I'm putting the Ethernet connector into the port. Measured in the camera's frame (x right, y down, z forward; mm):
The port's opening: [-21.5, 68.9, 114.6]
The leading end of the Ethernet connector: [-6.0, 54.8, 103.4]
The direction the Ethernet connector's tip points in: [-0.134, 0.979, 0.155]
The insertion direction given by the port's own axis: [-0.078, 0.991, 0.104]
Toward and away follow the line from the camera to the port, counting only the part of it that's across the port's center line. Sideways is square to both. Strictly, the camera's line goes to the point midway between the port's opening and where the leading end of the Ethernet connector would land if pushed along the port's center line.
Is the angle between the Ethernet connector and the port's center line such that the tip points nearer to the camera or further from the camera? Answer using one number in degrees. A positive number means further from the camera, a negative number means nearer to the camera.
+3.2
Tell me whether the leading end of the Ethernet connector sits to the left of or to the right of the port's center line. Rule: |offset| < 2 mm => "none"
right
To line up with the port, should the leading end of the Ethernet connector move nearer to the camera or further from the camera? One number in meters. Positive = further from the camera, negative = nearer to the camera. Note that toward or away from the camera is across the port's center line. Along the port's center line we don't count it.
+0.0108
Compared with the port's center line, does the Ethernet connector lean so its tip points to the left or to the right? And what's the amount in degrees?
left, 3.0°
